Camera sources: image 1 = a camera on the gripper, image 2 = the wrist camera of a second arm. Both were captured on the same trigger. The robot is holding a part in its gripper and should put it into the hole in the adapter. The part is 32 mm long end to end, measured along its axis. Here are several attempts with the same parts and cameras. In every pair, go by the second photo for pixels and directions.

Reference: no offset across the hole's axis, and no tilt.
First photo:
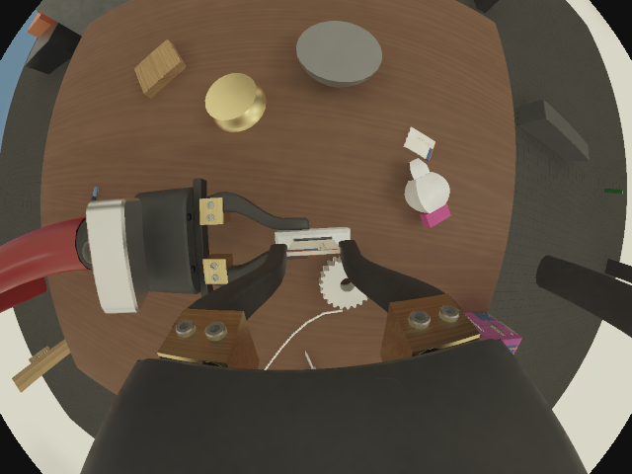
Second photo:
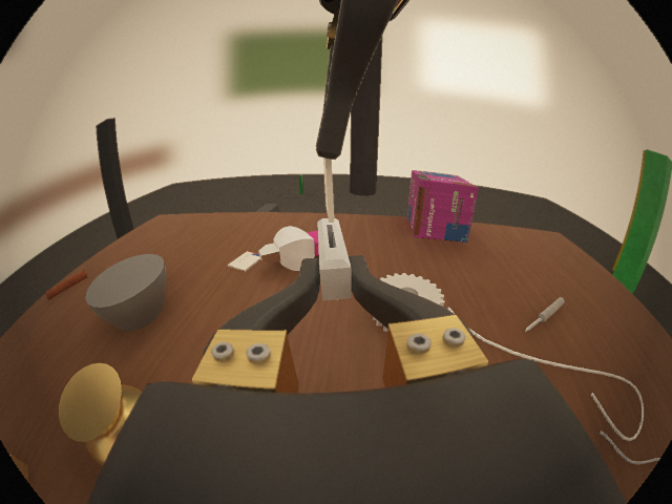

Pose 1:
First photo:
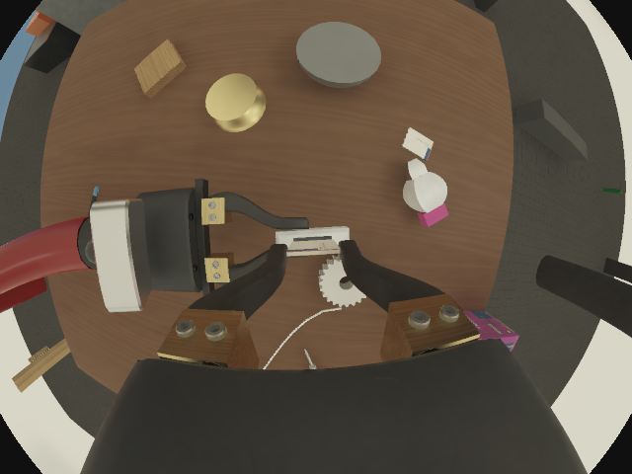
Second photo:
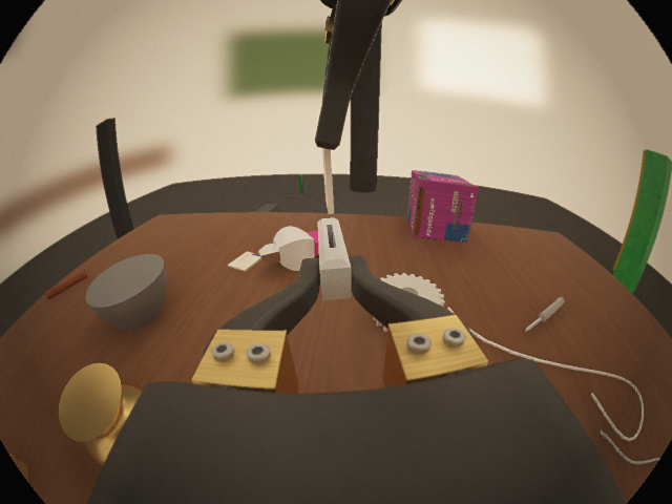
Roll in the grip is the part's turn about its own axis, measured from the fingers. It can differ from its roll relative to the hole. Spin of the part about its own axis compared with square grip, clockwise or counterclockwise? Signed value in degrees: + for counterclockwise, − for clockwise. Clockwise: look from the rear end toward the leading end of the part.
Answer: 0
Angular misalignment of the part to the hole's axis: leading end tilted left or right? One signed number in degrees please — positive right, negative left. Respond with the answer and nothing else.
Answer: 0
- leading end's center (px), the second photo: x=329, y=205
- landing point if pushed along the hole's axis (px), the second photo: x=331, y=235
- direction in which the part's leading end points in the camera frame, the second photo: [0.05, 0.88, 0.47]

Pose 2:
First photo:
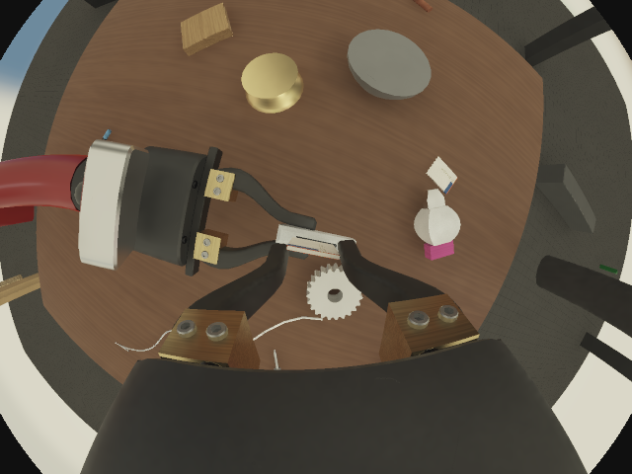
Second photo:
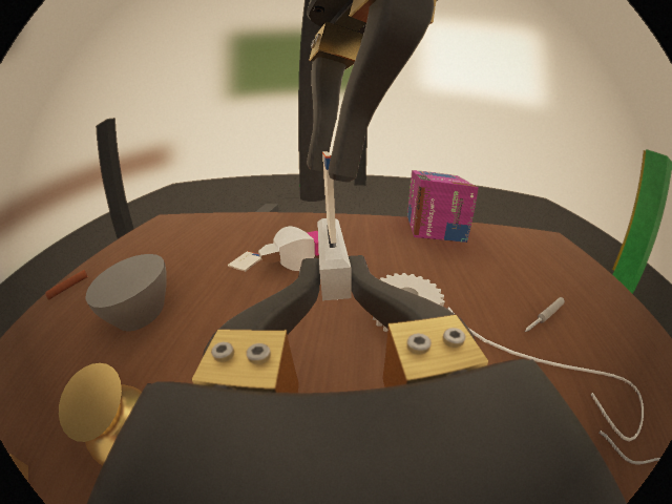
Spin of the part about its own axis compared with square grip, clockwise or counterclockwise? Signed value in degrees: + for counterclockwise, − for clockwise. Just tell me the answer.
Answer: -14
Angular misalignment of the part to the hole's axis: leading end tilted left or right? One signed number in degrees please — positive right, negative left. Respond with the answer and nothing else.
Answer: 0
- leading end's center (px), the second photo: x=331, y=231
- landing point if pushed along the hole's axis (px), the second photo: x=331, y=236
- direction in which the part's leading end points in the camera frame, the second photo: [0.05, 0.88, 0.46]

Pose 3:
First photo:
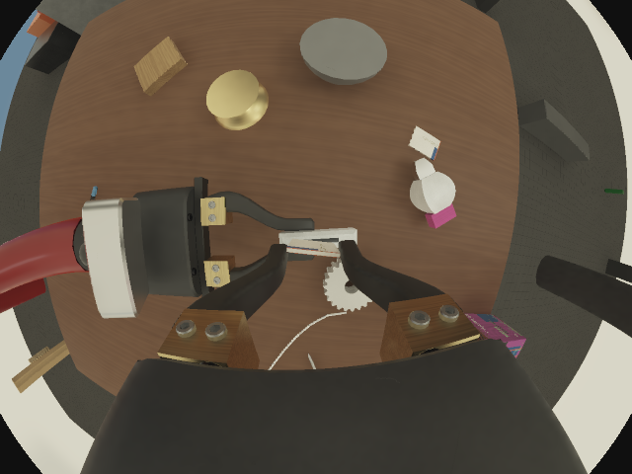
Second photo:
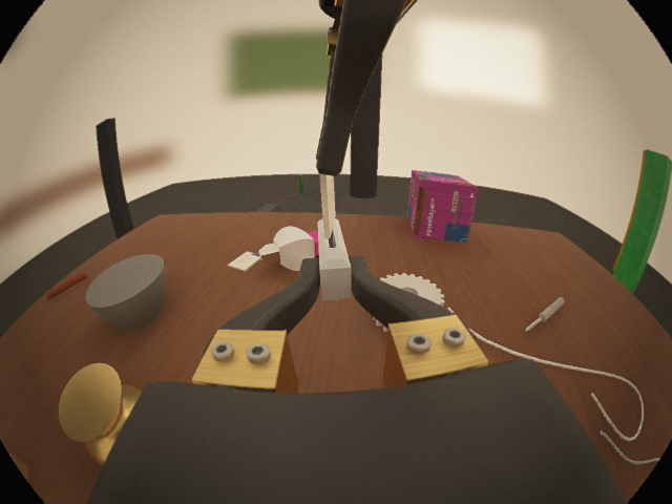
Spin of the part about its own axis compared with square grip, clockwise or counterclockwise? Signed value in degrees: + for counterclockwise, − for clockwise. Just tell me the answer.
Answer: -9
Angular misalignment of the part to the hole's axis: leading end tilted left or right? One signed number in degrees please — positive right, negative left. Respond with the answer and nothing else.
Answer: 0
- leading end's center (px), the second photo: x=330, y=226
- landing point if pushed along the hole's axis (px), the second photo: x=331, y=238
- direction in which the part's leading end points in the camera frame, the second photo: [0.05, 0.89, 0.46]

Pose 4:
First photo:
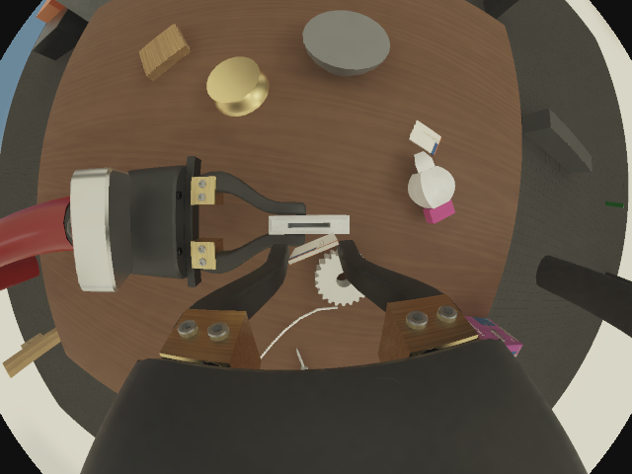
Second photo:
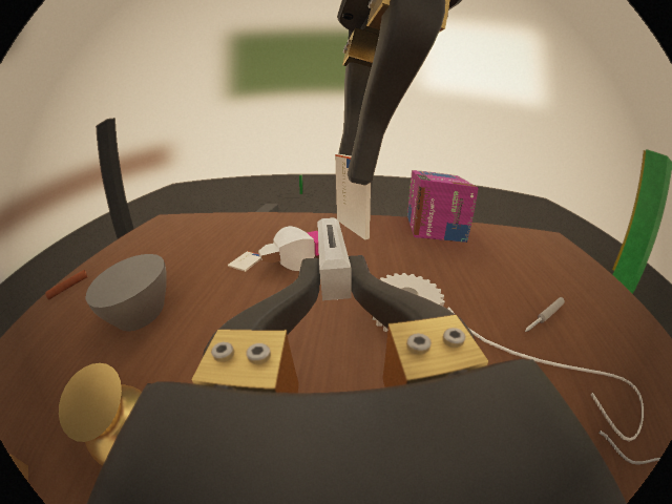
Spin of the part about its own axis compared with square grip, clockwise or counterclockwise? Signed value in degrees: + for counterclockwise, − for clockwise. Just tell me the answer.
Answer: 20
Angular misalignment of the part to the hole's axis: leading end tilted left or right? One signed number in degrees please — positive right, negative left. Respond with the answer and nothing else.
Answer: 0
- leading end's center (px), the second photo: x=352, y=229
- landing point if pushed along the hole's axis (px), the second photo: x=352, y=230
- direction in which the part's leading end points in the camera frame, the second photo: [0.03, 0.87, 0.50]
